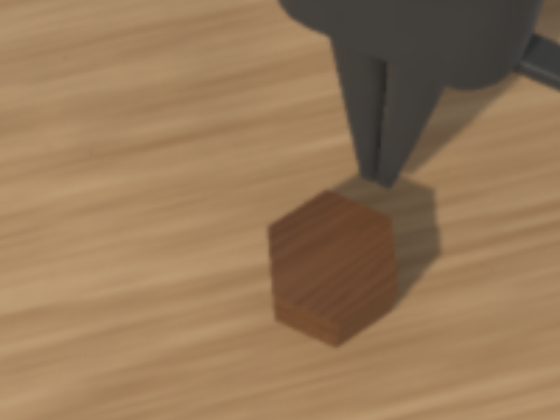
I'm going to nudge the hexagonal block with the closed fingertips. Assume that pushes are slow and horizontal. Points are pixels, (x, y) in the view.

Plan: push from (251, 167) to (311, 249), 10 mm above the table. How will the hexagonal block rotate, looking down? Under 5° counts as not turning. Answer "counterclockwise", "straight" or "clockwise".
straight
